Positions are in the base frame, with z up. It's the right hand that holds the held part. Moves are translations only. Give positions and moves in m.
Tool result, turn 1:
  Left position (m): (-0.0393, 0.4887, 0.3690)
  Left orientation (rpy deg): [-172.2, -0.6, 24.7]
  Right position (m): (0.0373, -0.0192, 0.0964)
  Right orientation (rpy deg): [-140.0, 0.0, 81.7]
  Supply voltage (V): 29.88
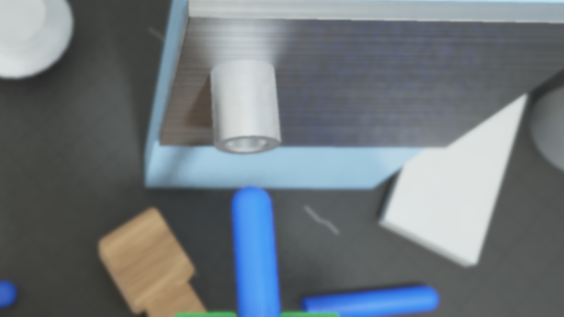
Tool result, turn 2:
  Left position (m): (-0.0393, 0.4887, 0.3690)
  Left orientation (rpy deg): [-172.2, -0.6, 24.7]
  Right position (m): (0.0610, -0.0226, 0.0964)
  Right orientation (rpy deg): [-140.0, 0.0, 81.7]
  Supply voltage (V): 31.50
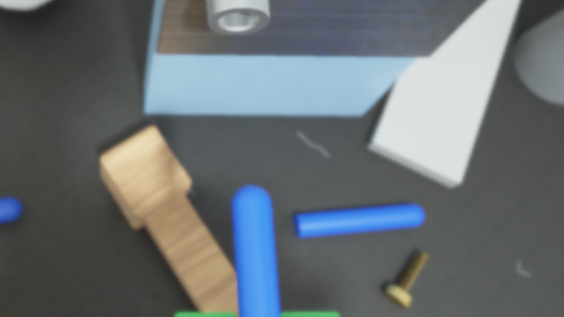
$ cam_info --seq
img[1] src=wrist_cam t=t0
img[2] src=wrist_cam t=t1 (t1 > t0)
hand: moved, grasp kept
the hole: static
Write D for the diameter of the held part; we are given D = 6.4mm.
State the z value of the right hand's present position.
0.0964 m
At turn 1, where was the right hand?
(0.0373, -0.0192, 0.0964)
